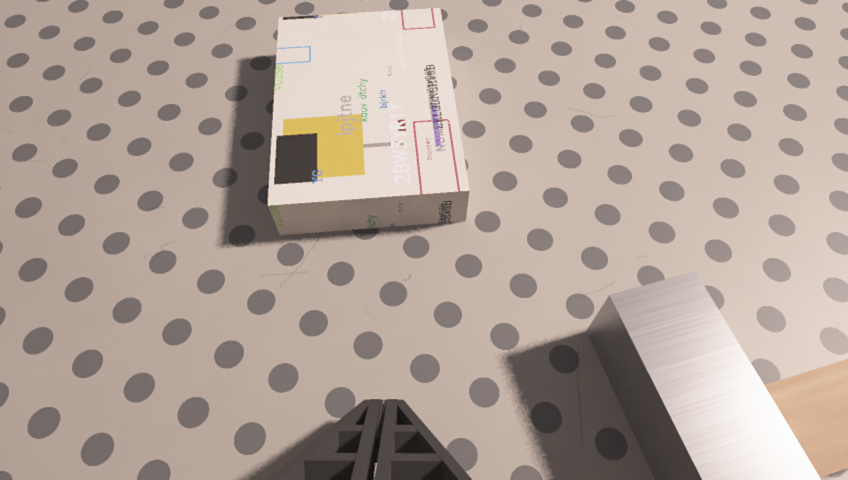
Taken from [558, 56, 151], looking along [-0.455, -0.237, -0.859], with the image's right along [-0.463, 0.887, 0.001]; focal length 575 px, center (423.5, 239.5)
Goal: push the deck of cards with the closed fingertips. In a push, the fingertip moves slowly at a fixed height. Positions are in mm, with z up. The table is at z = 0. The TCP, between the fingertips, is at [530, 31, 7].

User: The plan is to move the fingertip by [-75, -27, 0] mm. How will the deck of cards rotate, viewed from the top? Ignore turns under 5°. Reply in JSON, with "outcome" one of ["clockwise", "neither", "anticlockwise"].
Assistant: {"outcome": "anticlockwise"}

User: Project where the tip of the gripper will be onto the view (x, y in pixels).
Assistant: [426, 160]

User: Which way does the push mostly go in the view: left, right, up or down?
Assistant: up
